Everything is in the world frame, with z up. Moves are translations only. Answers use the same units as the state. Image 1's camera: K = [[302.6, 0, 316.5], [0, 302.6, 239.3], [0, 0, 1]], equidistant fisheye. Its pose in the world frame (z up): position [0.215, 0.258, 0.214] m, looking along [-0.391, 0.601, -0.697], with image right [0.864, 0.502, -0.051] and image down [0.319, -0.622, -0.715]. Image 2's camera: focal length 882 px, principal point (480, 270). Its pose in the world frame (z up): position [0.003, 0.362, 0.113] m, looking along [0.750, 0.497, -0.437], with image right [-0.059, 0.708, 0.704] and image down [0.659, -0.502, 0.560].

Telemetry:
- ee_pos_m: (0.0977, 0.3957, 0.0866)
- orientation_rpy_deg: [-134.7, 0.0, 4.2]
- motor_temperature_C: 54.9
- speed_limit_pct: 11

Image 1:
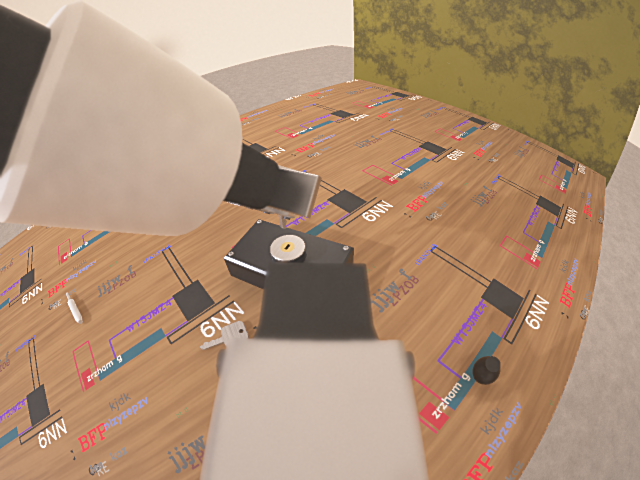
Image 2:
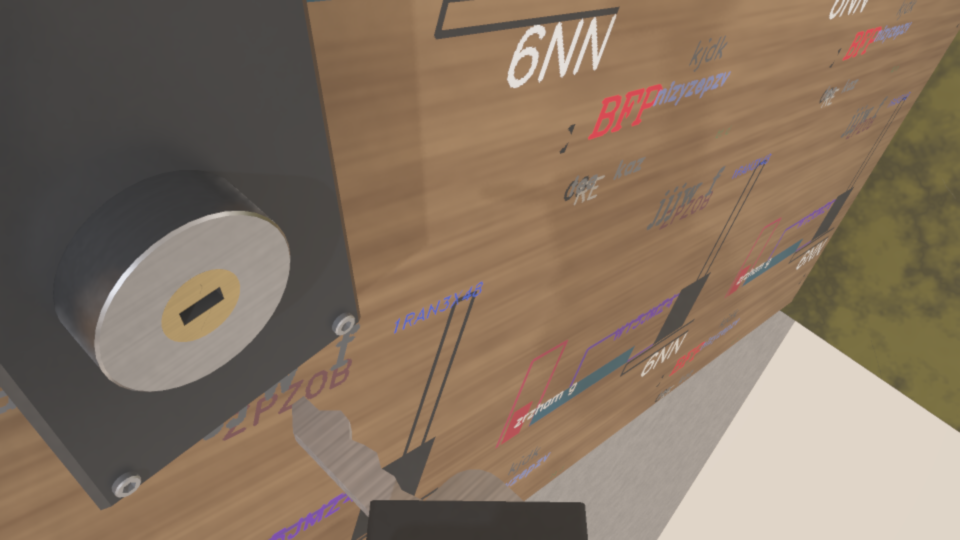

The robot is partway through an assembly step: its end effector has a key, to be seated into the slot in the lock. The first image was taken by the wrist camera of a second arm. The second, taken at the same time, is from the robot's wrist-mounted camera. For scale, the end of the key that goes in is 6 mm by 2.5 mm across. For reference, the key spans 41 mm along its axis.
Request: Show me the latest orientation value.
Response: [-134.7, 0.0, 4.2]
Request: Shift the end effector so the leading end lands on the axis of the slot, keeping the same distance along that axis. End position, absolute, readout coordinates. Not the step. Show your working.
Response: Now at (0.0977, 0.3957, 0.0866)
Move by (-0.0001, 0.0000, 0.0000)
x: 0.0977 - 0.0001 = 0.0976
y: 0.3957 + 0.0000 = 0.3957
z: 0.0866 + 0.0000 = 0.0866
Final answer: (0.0976, 0.3957, 0.0866)
